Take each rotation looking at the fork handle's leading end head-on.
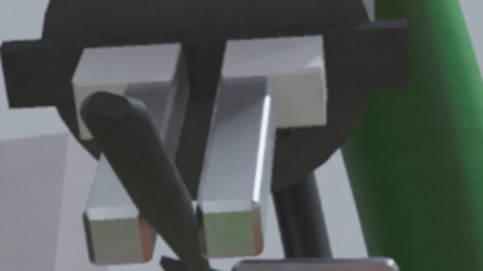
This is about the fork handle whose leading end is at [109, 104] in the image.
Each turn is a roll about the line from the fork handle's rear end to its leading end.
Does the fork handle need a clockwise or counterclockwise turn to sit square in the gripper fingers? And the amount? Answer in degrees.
19 degrees counterclockwise
